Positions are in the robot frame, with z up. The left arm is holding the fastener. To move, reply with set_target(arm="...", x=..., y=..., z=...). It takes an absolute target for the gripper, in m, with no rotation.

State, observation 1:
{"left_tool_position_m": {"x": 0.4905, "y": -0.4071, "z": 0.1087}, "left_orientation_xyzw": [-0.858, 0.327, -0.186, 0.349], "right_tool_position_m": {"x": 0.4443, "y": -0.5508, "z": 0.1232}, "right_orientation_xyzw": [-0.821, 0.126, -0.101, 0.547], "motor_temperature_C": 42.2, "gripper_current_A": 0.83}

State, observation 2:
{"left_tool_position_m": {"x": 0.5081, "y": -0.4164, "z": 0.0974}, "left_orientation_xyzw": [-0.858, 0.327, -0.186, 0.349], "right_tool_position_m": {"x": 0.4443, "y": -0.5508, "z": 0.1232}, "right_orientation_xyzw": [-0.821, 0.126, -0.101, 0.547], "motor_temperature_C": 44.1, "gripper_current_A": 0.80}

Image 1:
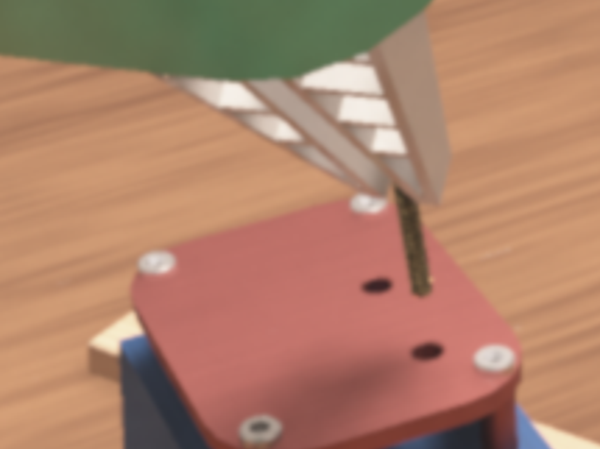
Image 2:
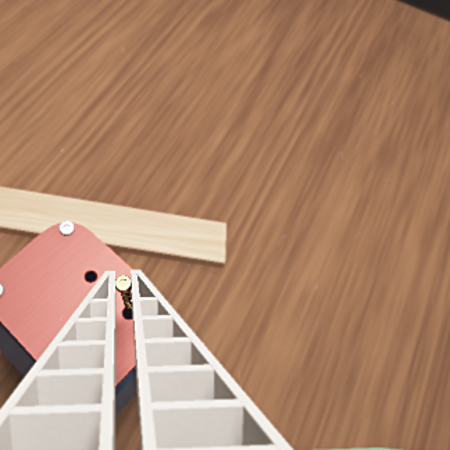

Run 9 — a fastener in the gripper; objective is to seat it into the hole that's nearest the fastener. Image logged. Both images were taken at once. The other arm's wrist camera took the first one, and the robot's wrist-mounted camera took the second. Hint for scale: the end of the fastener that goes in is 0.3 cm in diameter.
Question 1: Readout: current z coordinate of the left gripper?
0.0974

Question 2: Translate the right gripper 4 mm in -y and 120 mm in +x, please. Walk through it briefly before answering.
Now at {"x": 0.4443, "y": -0.5508, "z": 0.1232}
Move by {"x": 0.1200, "y": -0.0040, "z": 0.0000}
x: 0.4443 + 0.1200 = 0.5643
y: -0.5508 - 0.0040 = -0.5548
z: 0.1232 + 0.0000 = 0.1232
Final answer: set_target(arm="right", x=0.5643, y=-0.5548, z=0.1232)
